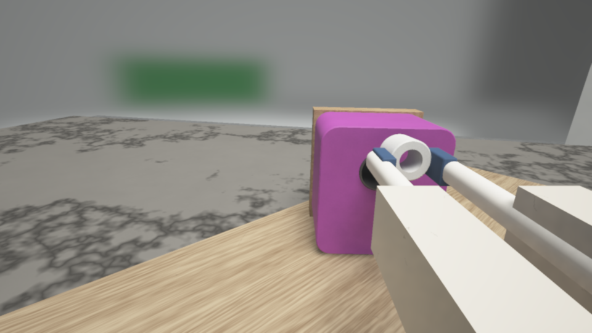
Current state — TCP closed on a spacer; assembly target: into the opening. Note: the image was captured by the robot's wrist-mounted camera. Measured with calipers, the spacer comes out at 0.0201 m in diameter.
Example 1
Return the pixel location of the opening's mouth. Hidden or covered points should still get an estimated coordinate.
x=379, y=172
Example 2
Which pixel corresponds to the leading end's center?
x=397, y=153
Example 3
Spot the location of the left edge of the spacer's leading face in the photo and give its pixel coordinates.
x=378, y=153
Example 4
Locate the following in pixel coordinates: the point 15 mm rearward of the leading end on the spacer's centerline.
x=409, y=160
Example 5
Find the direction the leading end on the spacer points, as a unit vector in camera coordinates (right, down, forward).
[-0.05, -0.27, 0.96]
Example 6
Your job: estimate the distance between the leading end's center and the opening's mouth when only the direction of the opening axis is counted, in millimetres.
8.2 mm
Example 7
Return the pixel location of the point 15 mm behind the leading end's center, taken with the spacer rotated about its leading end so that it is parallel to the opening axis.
x=407, y=162
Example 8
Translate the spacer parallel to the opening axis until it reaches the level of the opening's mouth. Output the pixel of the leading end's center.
x=392, y=148
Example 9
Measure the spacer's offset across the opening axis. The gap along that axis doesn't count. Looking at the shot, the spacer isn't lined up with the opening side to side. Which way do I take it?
Left
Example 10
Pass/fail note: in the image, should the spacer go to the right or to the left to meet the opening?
To the left
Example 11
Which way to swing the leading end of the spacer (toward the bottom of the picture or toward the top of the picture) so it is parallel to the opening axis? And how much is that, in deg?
up, 3°
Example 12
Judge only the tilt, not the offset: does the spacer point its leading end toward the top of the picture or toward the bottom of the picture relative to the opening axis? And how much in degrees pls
down, 3°
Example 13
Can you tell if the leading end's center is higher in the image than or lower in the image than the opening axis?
higher
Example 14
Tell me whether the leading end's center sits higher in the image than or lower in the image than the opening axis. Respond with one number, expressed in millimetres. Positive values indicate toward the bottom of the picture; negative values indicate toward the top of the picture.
-13.8
